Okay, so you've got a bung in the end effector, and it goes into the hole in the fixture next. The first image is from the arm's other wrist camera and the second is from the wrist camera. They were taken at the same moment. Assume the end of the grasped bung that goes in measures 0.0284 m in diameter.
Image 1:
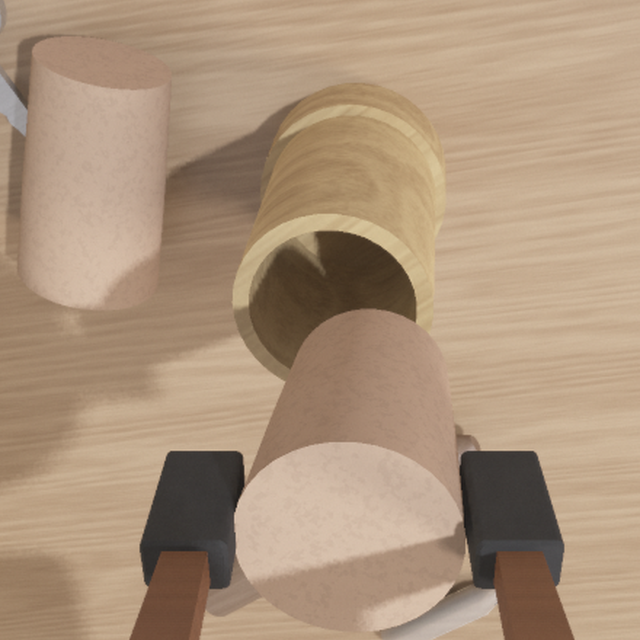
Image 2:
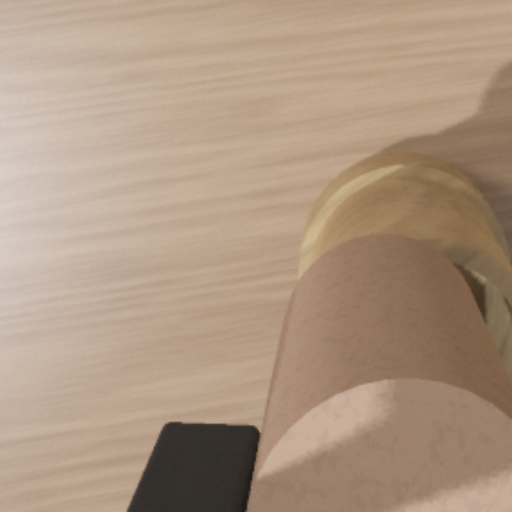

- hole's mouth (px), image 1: [332, 310]
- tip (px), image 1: [370, 382]
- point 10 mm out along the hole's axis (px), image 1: [327, 339]
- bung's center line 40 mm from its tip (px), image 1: [351, 517]
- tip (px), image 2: [381, 331]
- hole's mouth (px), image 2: [426, 363]
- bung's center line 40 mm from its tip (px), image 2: [398, 500]
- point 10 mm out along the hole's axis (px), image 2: [432, 389]
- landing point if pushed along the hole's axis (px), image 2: [377, 307]
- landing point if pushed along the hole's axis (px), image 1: [373, 350]

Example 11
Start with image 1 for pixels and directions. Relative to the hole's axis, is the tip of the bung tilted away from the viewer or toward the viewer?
away

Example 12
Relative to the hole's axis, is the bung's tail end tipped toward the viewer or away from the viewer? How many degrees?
toward, 6°

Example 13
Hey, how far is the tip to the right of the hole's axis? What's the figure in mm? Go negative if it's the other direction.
+8.1

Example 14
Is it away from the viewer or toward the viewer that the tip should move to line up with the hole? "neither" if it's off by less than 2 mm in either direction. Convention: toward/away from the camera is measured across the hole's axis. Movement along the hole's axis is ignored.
toward

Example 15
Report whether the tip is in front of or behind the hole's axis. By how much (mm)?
behind, 6.6 mm

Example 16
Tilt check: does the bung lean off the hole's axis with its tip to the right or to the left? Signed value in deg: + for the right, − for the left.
+1

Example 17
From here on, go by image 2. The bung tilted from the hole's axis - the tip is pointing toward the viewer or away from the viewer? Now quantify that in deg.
toward, 6°

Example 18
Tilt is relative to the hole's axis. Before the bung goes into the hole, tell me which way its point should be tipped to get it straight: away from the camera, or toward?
Away

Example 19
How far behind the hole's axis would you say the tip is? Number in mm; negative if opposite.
-9.0

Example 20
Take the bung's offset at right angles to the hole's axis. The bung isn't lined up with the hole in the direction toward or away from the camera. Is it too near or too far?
Too near
